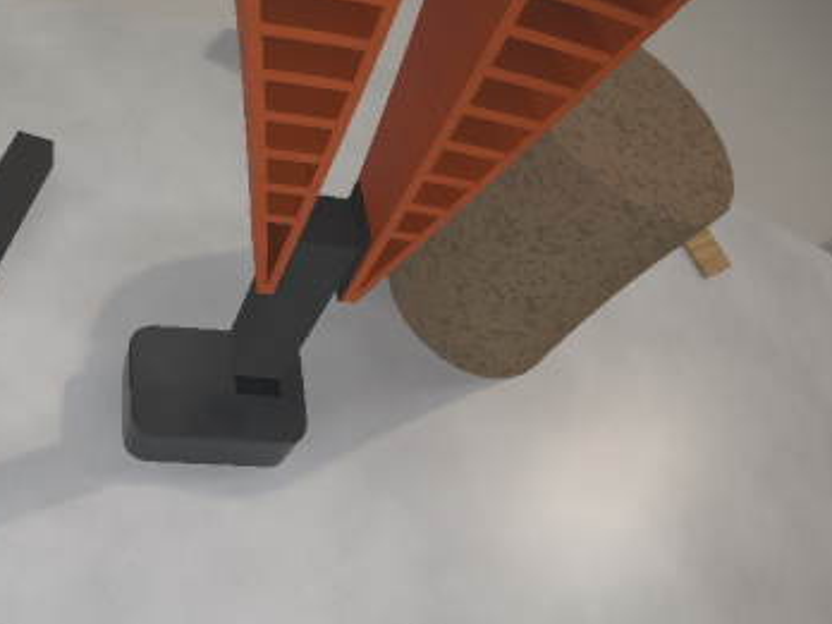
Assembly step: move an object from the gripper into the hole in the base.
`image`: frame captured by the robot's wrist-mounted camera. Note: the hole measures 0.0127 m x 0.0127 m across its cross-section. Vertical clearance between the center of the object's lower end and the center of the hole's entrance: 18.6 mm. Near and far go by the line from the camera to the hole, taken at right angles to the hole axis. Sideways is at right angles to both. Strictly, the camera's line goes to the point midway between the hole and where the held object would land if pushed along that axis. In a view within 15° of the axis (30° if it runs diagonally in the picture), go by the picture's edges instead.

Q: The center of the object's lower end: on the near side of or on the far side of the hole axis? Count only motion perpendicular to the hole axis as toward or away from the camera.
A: near side

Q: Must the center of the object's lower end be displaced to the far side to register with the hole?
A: yes

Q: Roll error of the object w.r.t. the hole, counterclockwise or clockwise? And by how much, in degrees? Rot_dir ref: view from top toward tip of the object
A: clockwise, 1 degree

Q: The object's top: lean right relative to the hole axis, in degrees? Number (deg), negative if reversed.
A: 0

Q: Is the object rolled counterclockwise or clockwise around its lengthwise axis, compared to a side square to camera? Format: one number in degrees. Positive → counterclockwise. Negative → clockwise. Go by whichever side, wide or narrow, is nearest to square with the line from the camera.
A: 27

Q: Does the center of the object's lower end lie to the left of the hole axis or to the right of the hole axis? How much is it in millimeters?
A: left, 2.7 mm

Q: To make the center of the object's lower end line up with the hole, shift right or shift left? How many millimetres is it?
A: right, 2.7 mm

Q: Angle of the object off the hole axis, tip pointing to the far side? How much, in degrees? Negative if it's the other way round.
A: 0

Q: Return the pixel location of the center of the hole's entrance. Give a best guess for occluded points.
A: (257, 374)

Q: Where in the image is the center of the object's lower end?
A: (255, 354)

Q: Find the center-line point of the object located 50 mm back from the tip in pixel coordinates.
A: (316, 236)

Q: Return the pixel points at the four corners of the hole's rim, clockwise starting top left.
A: (232, 352), (277, 355), (281, 397), (235, 394)

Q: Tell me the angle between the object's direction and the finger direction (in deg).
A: 3 degrees

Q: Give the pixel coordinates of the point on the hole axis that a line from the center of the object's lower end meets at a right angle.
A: (275, 341)

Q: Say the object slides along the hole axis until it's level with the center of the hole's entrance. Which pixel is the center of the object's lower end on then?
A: (238, 387)

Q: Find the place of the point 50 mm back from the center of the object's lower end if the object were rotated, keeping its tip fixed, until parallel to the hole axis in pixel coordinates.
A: (316, 236)
